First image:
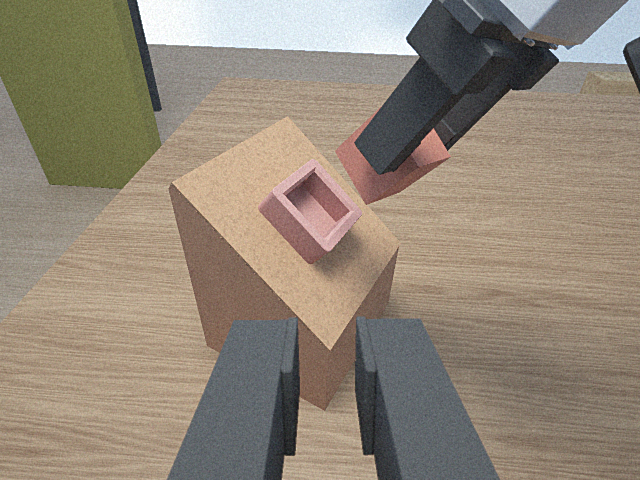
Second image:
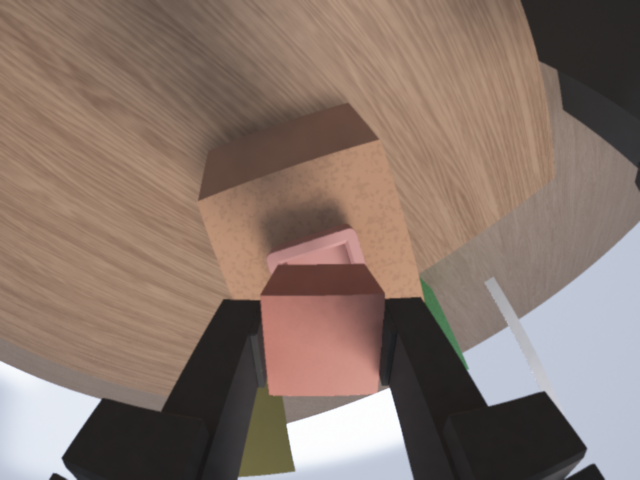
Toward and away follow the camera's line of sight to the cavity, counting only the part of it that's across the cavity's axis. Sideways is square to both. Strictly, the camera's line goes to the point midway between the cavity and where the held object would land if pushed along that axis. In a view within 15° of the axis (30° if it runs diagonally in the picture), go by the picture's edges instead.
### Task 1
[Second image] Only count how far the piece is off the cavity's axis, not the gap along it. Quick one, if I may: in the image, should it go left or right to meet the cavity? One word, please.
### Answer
right
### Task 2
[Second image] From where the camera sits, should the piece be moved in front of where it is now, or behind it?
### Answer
behind
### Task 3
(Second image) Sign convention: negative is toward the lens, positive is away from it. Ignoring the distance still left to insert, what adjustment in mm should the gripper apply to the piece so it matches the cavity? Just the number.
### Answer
5.4
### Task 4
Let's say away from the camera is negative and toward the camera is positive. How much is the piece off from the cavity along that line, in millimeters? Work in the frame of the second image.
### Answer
+5.4 mm
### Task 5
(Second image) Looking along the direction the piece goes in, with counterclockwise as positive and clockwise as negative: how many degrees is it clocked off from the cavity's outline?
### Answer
-17°
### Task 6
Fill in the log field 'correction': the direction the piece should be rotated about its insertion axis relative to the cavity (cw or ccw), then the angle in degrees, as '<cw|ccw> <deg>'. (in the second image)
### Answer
ccw 17
